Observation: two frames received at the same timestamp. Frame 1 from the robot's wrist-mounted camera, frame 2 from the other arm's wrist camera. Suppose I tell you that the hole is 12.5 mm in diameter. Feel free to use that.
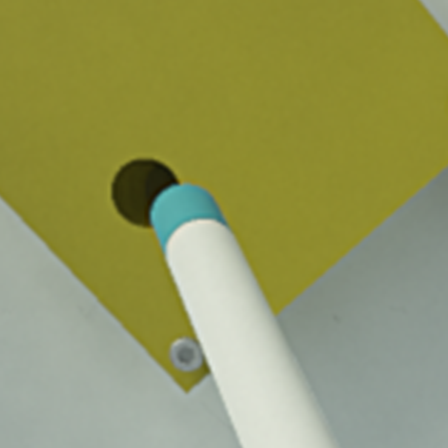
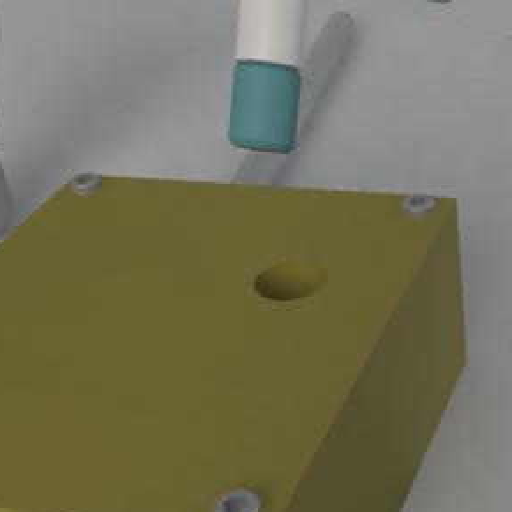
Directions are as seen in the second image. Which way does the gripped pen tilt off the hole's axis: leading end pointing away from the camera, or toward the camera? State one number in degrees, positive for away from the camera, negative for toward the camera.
-28
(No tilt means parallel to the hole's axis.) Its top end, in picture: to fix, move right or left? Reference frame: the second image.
left
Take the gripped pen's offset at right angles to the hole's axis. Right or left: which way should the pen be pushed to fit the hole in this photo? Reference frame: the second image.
It should be pushed to the right.
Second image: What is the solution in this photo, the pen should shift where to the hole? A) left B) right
B
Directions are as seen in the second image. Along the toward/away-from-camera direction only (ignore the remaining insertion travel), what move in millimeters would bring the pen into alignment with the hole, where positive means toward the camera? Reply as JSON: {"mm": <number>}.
{"mm": 9.6}
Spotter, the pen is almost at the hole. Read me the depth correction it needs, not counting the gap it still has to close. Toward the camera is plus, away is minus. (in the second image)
+9.6 mm
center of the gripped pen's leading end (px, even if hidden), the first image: (183, 211)
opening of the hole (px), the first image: (146, 193)
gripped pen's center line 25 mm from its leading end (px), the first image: (219, 289)
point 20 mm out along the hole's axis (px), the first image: (124, 195)
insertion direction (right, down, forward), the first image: [-0.09, -0.21, 0.97]
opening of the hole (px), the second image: (290, 280)
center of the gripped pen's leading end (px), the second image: (260, 149)
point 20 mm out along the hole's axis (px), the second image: (271, 170)
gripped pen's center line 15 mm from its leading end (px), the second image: (269, 54)
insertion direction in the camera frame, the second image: [0.09, 0.78, 0.62]
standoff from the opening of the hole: 19.5 mm
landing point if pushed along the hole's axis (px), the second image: (279, 253)
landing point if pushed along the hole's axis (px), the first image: (199, 207)
